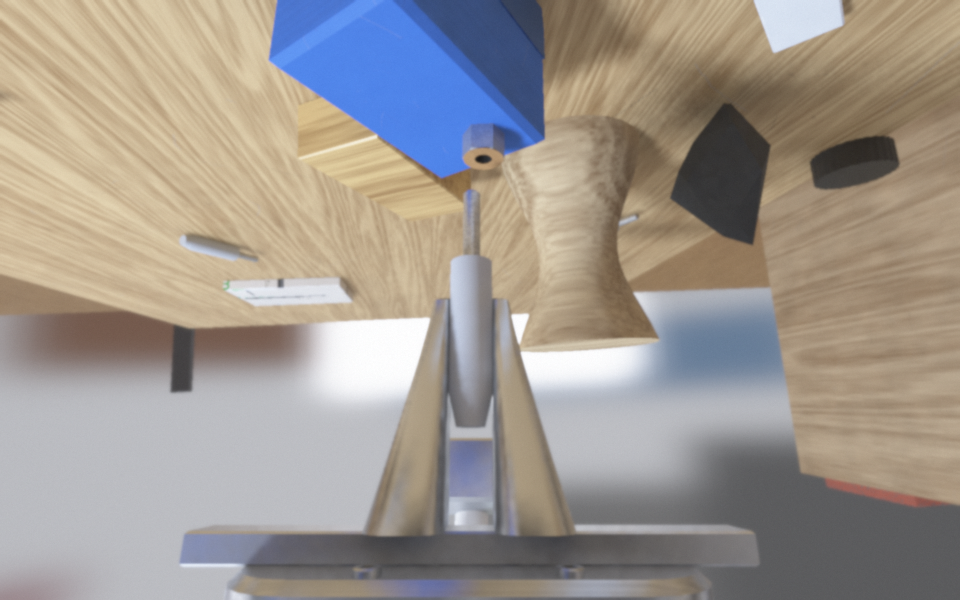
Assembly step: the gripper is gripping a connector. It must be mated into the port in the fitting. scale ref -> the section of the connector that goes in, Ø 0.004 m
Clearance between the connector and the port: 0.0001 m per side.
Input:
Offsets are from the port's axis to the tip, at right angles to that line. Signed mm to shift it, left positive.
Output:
-2.7 mm

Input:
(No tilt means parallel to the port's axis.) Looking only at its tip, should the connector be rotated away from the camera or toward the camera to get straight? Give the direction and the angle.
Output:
Toward the camera, 2°

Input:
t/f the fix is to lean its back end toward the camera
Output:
false
